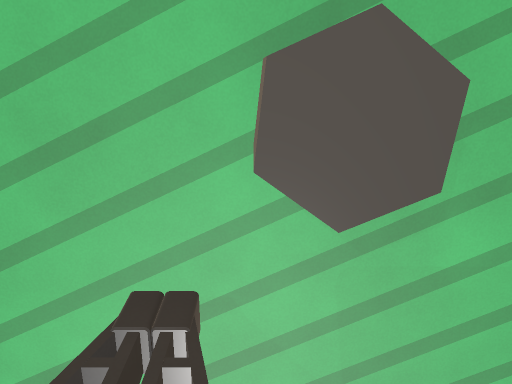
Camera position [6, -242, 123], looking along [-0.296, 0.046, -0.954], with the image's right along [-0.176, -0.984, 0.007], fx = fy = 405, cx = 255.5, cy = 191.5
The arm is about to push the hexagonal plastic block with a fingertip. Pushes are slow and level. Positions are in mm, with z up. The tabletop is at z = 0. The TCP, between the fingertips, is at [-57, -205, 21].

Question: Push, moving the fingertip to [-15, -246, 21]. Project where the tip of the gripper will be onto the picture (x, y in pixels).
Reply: [280, 149]

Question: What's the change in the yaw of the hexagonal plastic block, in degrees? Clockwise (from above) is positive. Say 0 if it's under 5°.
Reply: 9
